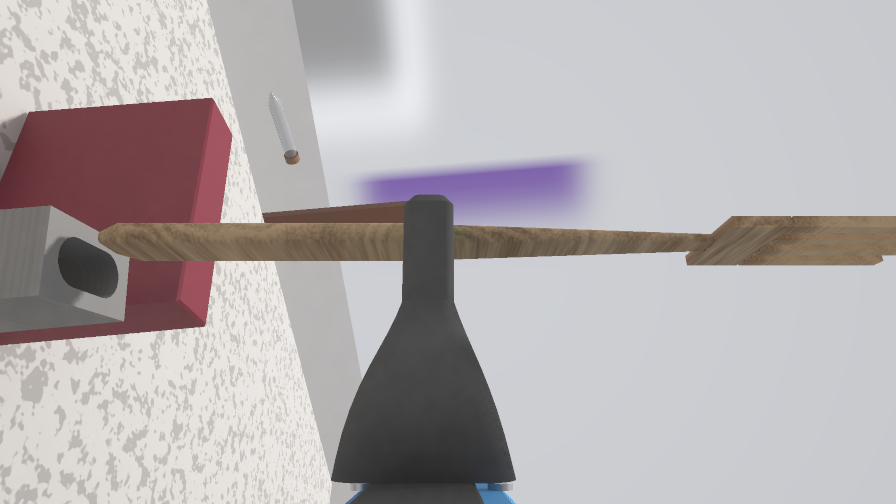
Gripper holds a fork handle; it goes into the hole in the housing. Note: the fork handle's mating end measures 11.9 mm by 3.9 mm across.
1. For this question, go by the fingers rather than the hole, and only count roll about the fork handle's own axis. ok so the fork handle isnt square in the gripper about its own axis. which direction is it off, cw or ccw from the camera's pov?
cw
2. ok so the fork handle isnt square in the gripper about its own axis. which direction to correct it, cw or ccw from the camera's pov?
ccw
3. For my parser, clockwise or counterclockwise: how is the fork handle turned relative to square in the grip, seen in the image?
clockwise
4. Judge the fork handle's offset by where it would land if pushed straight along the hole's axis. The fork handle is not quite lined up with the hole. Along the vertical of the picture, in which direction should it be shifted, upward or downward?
Downward
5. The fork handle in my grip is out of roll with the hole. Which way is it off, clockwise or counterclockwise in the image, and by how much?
Clockwise, by 4°.
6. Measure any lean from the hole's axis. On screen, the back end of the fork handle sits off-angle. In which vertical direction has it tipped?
Down
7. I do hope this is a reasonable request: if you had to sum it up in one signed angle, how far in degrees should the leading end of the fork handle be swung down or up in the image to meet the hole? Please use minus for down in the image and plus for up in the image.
-5°
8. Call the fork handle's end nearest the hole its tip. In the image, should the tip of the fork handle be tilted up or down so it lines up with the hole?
down
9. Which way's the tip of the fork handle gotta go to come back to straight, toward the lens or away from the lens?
Toward
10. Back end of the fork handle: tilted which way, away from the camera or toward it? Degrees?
Toward the camera, 2°
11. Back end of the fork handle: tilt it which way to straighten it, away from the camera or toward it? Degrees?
Away from the camera, 2°
